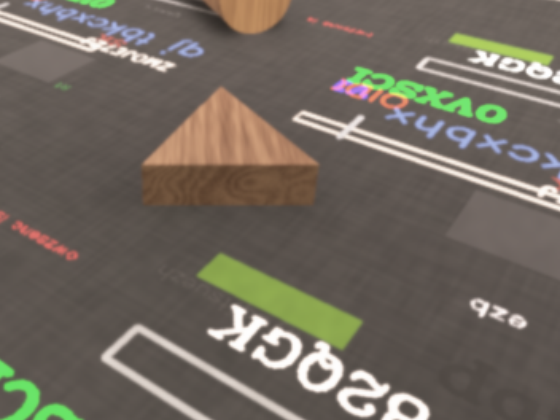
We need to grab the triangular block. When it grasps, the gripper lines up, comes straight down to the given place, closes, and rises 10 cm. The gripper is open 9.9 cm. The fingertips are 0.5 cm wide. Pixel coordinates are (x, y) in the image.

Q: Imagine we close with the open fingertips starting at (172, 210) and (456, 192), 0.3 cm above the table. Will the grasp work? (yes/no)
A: no
